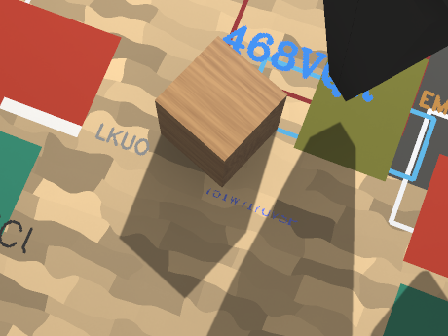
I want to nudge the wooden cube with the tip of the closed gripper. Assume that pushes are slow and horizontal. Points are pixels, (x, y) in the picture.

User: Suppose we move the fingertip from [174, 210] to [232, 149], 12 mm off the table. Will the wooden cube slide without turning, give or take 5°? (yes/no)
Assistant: no
